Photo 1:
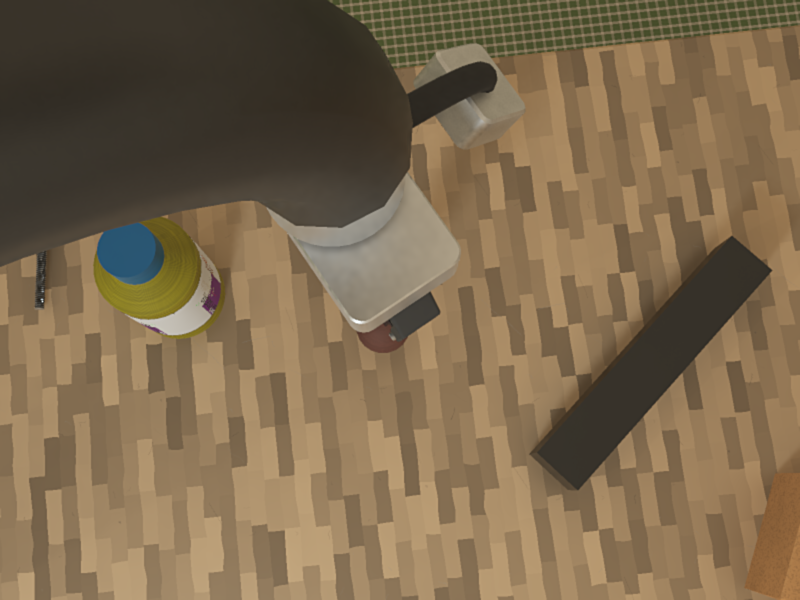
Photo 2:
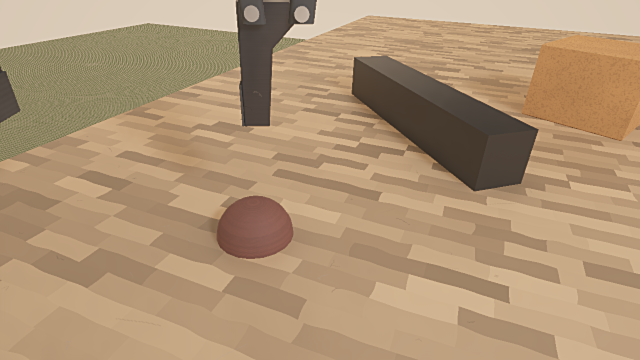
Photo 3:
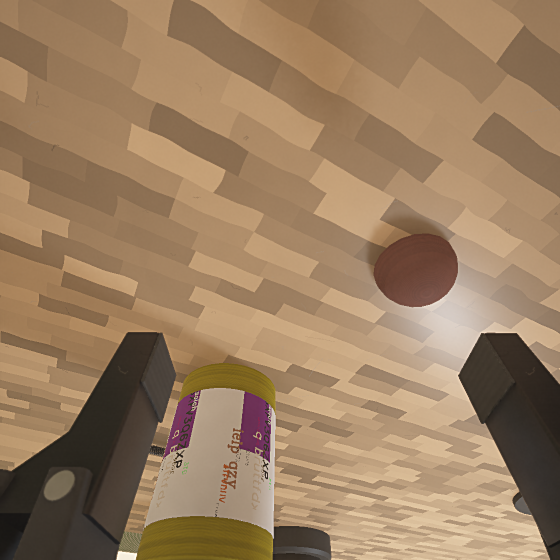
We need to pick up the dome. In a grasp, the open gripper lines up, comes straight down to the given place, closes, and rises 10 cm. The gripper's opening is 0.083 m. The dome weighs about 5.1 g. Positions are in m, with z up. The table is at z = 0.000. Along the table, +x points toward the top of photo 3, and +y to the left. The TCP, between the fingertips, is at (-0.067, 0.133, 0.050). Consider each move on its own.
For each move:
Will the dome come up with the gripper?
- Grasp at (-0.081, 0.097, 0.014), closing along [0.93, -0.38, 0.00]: No
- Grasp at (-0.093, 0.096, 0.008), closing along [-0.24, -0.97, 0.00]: No
